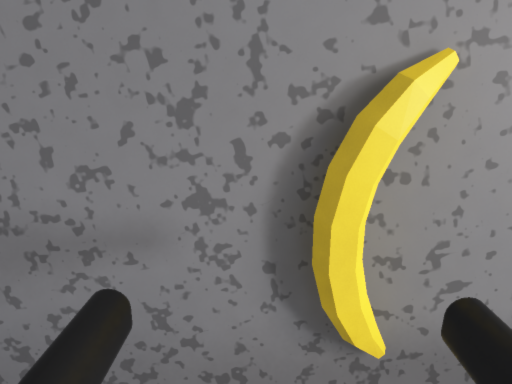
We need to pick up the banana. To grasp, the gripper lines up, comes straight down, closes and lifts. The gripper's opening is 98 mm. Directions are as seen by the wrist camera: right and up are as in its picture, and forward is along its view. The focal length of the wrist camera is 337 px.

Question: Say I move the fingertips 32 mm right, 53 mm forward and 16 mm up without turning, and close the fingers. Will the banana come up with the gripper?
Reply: No

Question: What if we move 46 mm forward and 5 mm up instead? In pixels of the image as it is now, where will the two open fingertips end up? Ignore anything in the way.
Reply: (169, 266) and (386, 271)

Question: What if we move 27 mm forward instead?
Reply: (156, 290) and (404, 295)

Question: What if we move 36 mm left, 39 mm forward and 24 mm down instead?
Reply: (80, 338) and (307, 343)

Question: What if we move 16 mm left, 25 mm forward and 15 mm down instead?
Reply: (113, 330) and (365, 336)

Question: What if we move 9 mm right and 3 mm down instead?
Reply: (160, 325) and (470, 332)

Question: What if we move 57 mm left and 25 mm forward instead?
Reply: (8, 291) and (259, 297)

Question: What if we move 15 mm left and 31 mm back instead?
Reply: (12, 365) and (451, 376)
